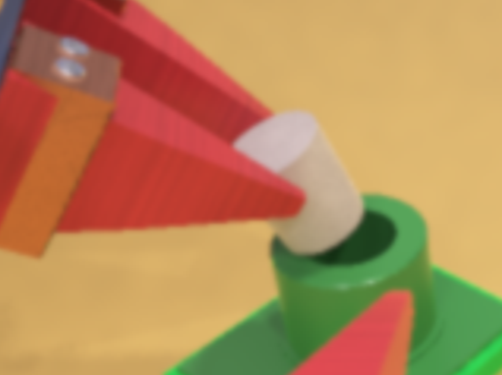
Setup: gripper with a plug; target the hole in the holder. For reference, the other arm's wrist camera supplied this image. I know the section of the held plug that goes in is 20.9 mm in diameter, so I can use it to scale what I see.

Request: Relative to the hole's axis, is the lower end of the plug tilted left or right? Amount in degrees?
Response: Right, 21 deg

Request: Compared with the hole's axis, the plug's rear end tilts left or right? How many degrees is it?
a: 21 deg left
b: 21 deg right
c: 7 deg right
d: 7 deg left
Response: a

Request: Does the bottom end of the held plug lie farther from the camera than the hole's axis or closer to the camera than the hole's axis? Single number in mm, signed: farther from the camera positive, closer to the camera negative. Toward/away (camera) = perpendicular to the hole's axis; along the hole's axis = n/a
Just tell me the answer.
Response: 0.0
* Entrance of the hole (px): [349, 236]
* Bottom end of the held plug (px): [325, 222]
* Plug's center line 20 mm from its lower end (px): [279, 158]
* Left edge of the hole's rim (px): [300, 245]
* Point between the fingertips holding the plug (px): [298, 173]
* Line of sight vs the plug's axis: 57 deg
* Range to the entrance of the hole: 26.0 cm
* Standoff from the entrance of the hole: 5.2 mm
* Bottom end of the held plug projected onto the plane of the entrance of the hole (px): [328, 240]
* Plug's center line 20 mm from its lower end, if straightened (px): [312, 147]
